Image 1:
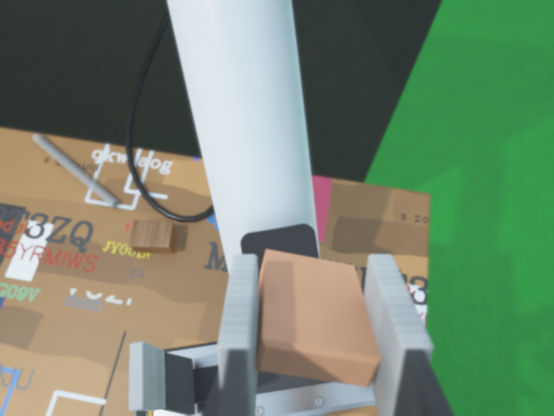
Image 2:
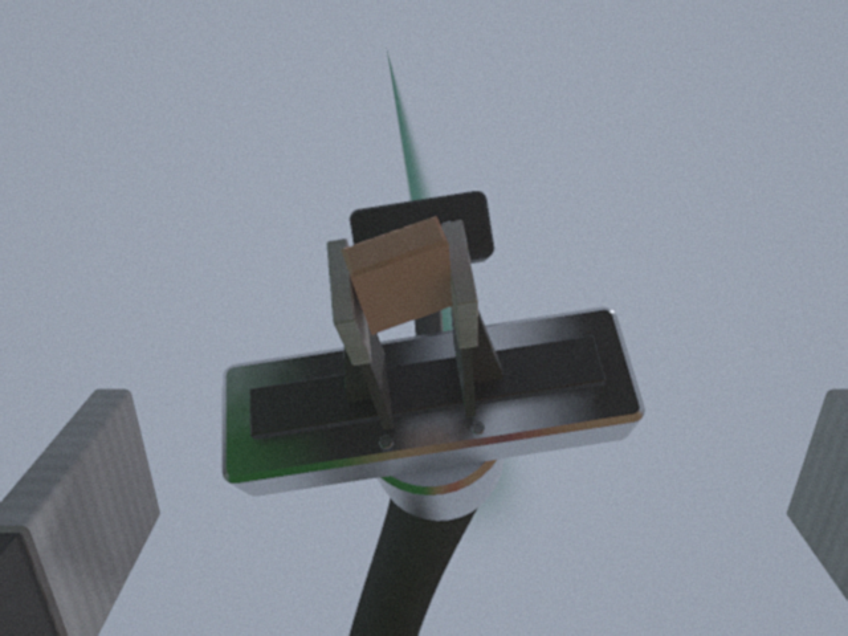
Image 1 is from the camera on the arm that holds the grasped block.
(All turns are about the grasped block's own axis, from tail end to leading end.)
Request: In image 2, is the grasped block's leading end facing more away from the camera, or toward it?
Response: toward
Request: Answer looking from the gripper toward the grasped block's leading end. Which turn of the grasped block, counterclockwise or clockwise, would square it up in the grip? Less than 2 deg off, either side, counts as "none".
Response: counterclockwise
